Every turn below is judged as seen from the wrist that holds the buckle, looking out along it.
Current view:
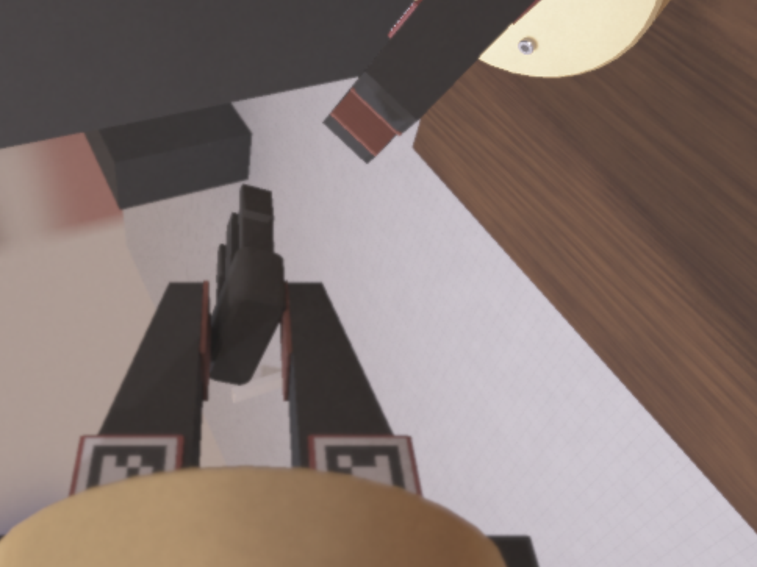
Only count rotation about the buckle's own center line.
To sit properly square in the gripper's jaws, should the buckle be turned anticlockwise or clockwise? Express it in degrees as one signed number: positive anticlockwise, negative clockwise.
17
